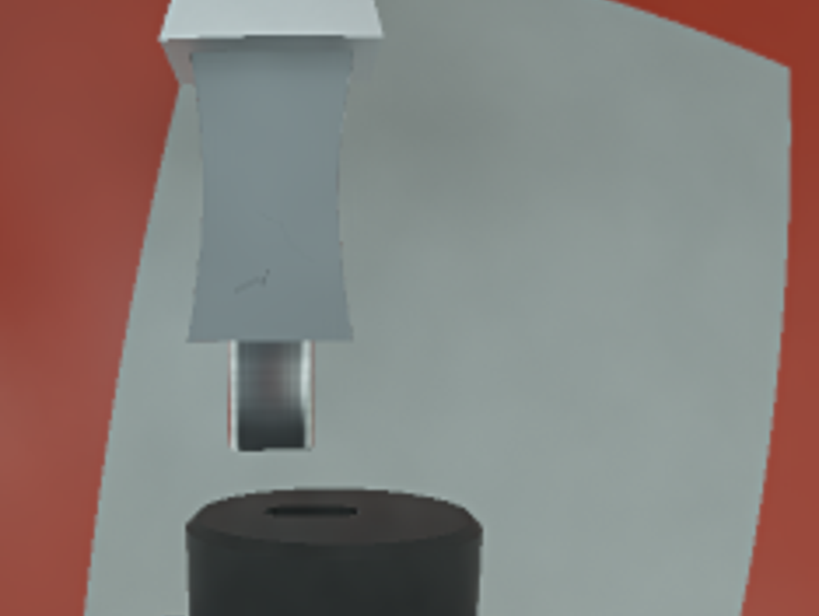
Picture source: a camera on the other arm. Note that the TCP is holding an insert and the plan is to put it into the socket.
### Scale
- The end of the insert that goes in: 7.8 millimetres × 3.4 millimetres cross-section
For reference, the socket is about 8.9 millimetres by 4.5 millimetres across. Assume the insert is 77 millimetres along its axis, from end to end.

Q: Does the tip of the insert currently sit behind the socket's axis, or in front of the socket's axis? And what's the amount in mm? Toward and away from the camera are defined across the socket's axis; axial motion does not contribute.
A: 1.4 mm in front

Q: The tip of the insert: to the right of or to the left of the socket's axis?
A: left

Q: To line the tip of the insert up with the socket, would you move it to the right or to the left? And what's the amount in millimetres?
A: 3.8 mm right
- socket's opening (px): (311, 510)
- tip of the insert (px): (271, 448)
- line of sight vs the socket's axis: 79 deg

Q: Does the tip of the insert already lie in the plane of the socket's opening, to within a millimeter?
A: no
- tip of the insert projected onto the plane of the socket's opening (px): (271, 514)
